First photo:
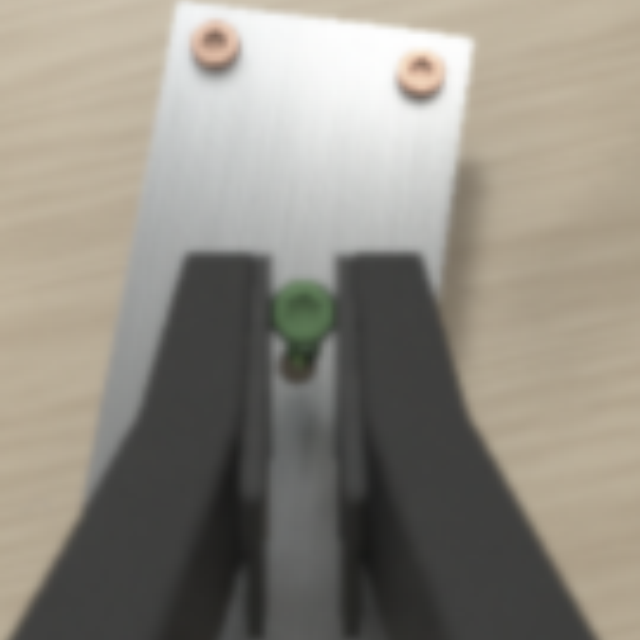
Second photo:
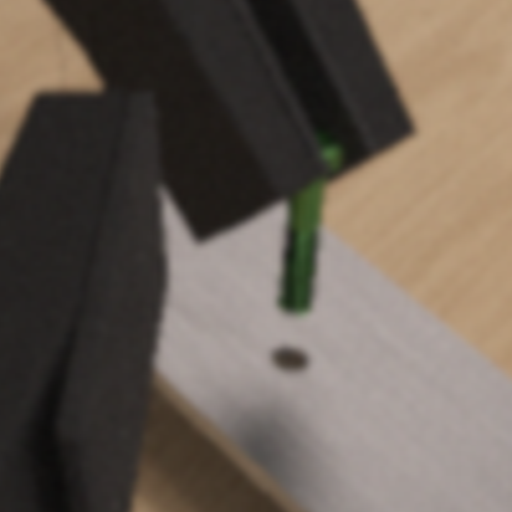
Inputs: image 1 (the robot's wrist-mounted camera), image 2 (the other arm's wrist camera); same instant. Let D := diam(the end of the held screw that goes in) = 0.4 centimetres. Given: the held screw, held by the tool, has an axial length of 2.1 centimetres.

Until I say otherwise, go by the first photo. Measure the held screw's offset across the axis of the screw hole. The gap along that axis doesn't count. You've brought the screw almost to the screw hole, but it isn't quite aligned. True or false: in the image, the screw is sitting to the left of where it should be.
False
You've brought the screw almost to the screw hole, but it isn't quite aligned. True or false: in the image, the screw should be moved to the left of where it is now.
True
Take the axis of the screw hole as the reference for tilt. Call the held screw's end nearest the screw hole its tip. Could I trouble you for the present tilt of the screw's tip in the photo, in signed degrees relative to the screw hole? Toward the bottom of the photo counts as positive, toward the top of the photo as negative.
-6°
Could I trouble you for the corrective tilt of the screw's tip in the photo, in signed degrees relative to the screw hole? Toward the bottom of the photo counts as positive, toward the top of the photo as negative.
+6°
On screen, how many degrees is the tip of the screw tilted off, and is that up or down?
6°, up
